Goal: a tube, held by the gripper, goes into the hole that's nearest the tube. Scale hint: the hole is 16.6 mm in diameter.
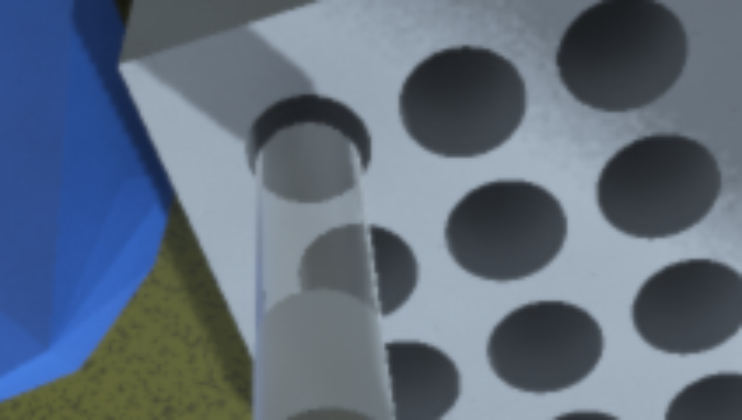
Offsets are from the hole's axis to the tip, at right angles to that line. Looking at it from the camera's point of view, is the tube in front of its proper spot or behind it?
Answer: front
